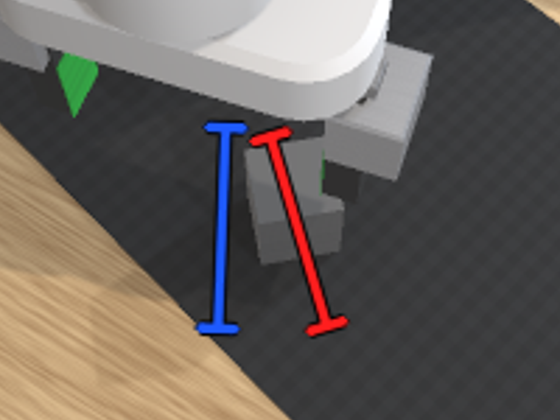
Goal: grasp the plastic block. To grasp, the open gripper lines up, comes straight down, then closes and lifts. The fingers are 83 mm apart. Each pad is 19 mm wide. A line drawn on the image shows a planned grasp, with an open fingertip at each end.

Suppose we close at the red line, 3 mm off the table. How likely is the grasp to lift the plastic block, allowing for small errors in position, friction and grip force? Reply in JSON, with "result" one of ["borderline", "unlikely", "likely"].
{"result": "likely"}
